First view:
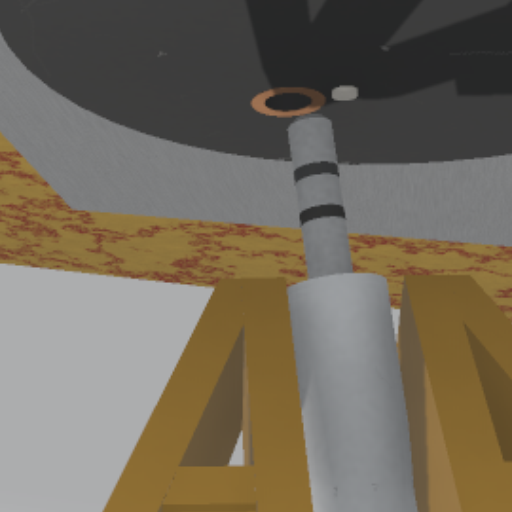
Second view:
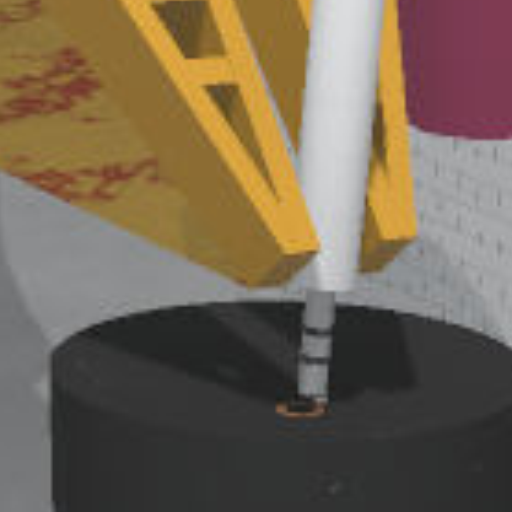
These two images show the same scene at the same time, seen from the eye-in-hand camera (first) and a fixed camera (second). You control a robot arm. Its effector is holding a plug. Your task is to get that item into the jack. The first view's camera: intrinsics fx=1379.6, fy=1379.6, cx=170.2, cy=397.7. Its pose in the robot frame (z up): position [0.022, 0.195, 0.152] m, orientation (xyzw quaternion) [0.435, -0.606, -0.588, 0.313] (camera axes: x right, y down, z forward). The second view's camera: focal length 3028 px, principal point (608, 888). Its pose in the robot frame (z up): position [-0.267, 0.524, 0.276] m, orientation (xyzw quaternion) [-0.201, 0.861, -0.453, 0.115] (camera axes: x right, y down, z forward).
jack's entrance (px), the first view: (288, 101)
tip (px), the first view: (308, 120)
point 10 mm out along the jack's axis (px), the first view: (291, 222)
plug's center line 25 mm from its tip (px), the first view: (352, 427)
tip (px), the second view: (311, 395)
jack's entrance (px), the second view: (300, 409)
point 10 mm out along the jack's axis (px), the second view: (301, 330)
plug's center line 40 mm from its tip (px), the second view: (342, 65)
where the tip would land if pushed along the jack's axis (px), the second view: (311, 407)
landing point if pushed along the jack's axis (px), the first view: (308, 101)

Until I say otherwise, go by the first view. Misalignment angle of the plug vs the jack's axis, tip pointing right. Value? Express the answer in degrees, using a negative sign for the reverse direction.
-6

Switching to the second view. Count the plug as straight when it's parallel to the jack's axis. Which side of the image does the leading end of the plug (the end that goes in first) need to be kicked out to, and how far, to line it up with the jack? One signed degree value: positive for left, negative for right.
-5°

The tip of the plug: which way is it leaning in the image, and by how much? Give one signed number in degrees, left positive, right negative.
5°
